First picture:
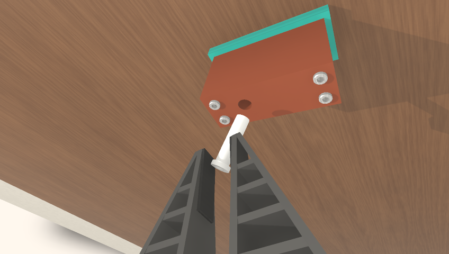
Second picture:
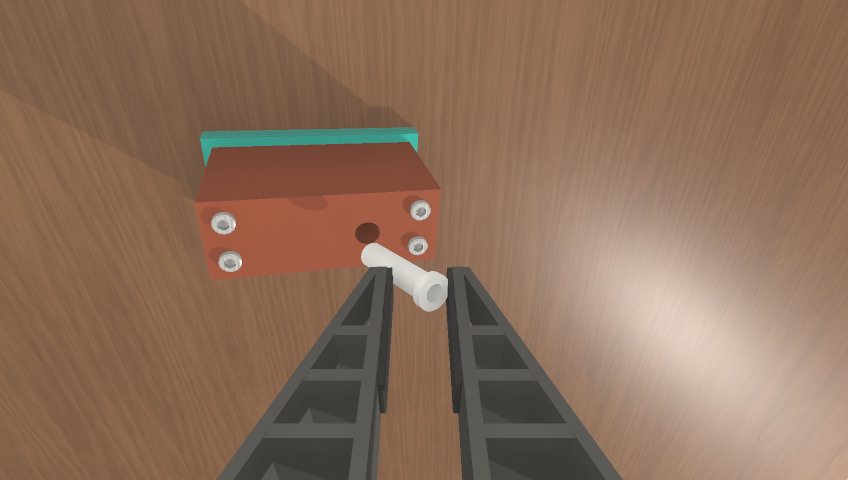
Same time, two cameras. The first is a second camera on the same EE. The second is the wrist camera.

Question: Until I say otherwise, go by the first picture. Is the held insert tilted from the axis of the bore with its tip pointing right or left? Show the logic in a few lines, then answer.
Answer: Tip at (243, 118)
20 mm back along its center line: (224, 158)
If it were straight, that would be at (236, 155)
The difference has a component of 12.4 px left
At about 2.5 px/mm, that's 12.4 / 2.5 = 5.0 mm
Its rear end leans asin(5.0 / 20) = 14° that way, so its tip points right
Answer: right
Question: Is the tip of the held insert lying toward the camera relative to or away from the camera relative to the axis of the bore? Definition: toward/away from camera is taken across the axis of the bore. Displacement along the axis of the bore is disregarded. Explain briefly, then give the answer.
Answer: The first picture: tip at (243, 118), bore at (245, 104)
The second picture: tip at (371, 254), bore at (367, 233)
Let g be the gap along the axis, d the offset away from the first picture's camera, and s the offset to the right in the first picture
s ≈ 0.1 mm
In the first picture it looks 6.0 mm out along the axis: 0.69 g + 0.72 d = 6.0
In the second picture it looks 5.3 mm out along the axis: 0.53 g - 0.6 d - 0.6 s = 5.3
Solving: g = 9.4 mm, d = -0.7 mm
Answer: toward
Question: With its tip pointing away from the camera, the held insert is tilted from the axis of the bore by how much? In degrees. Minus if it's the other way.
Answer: -20
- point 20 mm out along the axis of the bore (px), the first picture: (239, 138)
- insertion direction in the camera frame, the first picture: [0.17, -0.74, 0.65]
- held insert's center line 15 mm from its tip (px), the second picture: (407, 276)
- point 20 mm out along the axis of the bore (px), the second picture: (381, 278)
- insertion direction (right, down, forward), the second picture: [-0.25, -0.52, 0.82]
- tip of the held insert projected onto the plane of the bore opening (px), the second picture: (365, 235)
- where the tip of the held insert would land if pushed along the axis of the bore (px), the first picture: (245, 103)
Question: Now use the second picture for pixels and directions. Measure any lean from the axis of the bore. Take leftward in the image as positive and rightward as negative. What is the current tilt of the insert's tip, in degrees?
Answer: 24°
